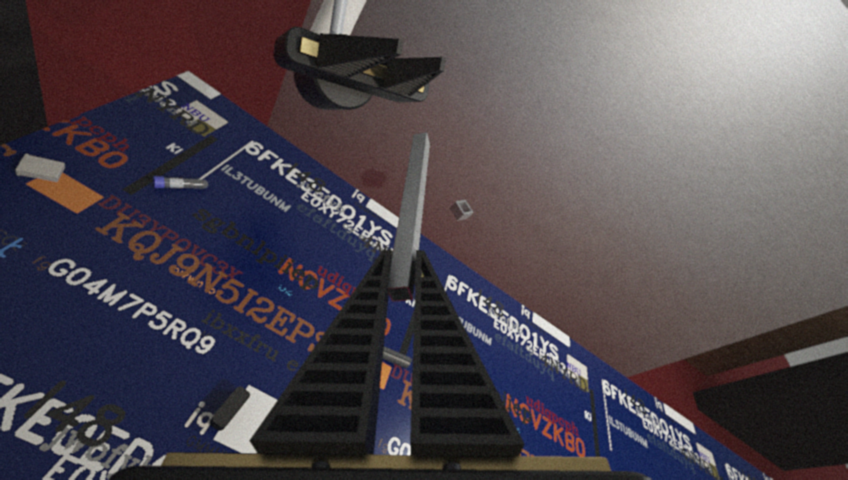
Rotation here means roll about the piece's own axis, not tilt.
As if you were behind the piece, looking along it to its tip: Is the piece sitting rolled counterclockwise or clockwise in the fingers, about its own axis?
counterclockwise
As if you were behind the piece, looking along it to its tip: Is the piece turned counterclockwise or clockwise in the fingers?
counterclockwise
